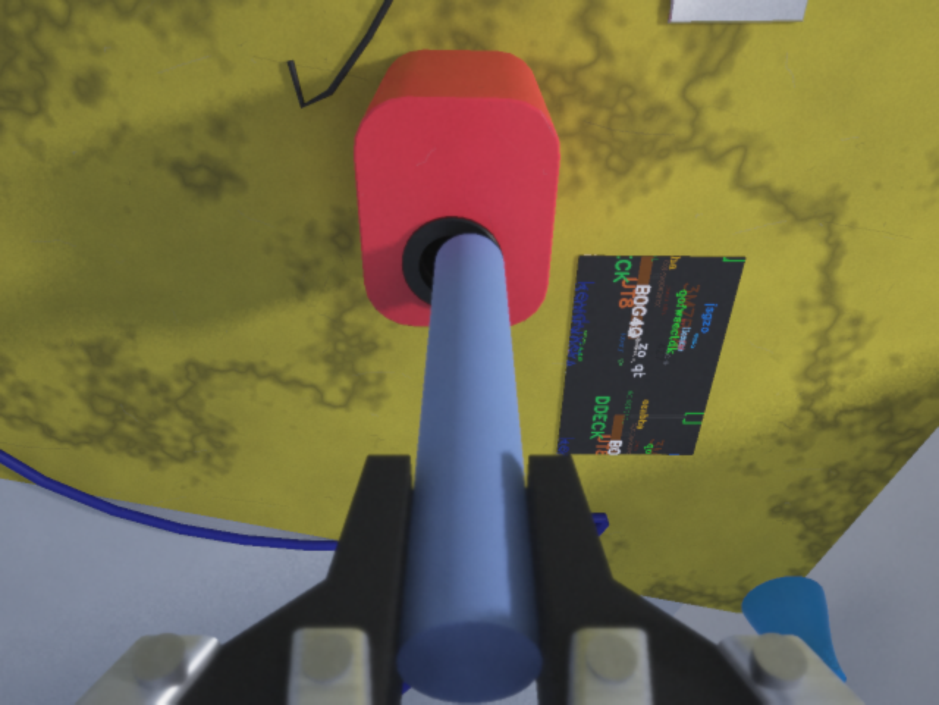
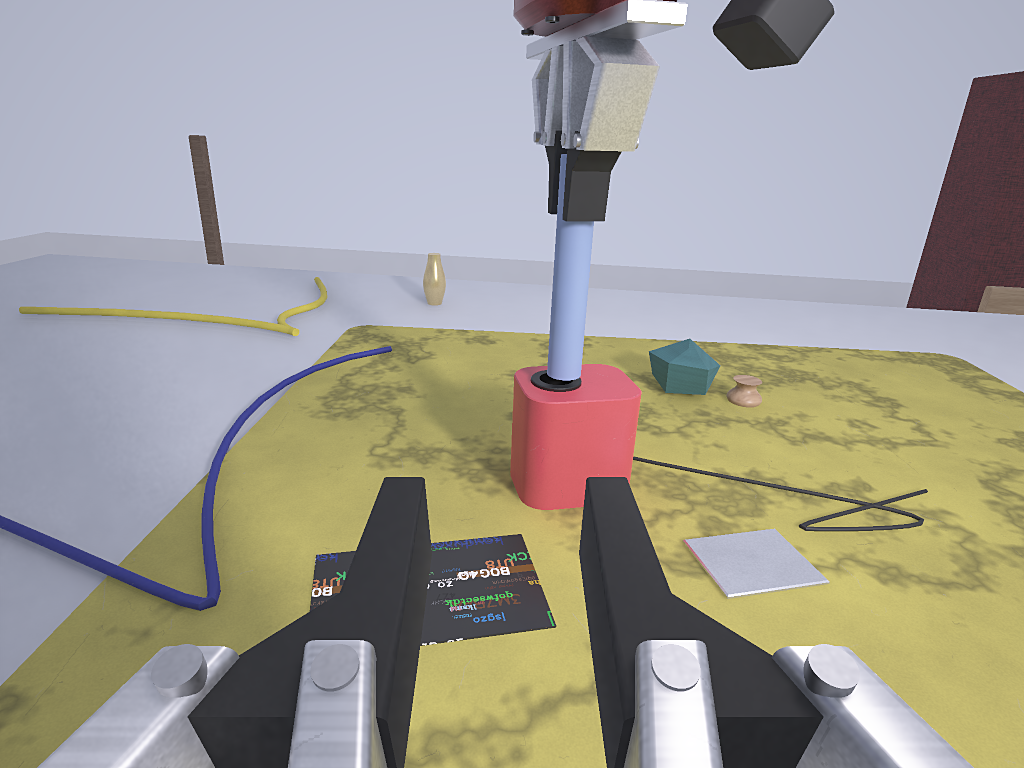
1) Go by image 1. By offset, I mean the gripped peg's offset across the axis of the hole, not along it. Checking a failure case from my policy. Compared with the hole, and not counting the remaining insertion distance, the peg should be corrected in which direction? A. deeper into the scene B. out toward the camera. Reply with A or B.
A

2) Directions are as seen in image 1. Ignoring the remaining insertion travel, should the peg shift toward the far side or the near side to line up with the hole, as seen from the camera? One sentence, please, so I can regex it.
It should shift toward the far side.

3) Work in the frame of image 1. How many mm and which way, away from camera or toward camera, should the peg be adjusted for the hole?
2.3 mm away from the camera.

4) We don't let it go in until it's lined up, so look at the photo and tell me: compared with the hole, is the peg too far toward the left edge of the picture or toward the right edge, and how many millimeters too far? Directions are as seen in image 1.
Toward the right edge, 3.8 mm

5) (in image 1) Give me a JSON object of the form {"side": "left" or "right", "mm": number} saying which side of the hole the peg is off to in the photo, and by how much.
{"side": "right", "mm": 3.8}
